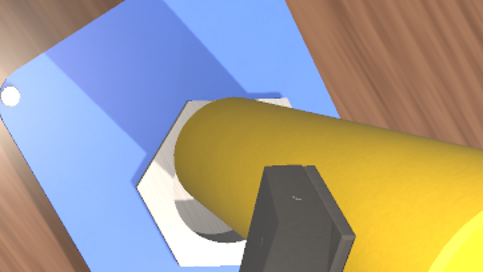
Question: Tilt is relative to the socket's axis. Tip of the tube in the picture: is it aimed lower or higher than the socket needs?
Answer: higher

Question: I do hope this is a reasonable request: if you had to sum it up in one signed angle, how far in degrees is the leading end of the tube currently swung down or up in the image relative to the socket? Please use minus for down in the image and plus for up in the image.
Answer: +4.4°

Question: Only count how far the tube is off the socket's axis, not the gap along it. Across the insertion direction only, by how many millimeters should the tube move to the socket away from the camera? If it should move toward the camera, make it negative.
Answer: +5 mm

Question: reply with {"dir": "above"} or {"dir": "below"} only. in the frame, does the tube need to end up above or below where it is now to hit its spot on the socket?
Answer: {"dir": "below"}

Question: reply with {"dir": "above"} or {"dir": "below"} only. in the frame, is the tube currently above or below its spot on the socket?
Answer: {"dir": "above"}
